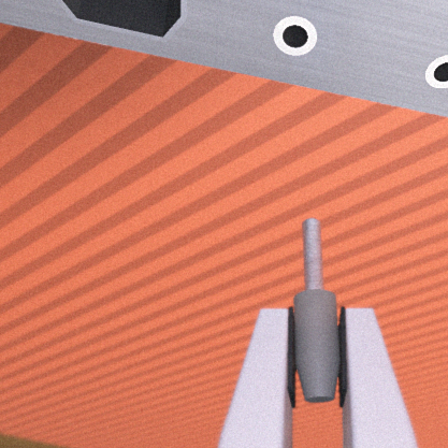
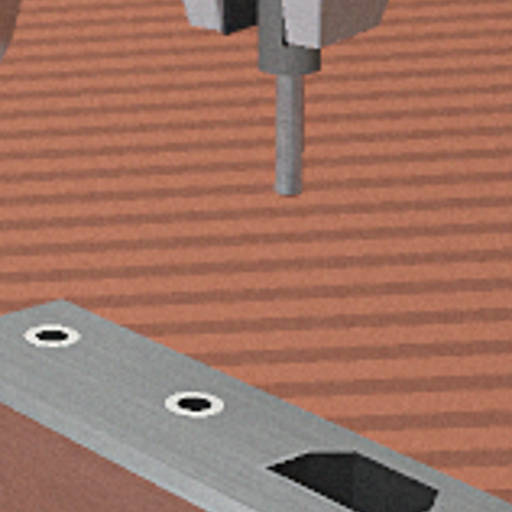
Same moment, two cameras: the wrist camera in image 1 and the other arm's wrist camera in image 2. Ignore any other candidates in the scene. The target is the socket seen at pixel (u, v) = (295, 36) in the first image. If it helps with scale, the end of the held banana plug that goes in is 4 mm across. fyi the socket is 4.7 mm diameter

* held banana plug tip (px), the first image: (311, 221)
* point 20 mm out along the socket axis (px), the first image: (294, 124)
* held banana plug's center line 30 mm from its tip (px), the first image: (317, 355)
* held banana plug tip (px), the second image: (289, 194)
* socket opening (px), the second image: (194, 404)
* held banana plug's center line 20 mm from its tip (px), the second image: (289, 54)
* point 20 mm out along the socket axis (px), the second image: (199, 259)
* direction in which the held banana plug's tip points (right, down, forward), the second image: [0.02, 0.98, 0.19]
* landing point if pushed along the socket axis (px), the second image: (283, 341)
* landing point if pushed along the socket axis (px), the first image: (310, 140)
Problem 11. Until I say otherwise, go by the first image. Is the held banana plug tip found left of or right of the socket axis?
right
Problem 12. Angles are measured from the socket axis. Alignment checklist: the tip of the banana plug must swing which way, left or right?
right
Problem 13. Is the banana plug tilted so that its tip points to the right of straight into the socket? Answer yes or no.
no
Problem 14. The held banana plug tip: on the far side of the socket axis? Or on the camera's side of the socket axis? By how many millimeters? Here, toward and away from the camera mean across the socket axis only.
far side, 26.5 mm
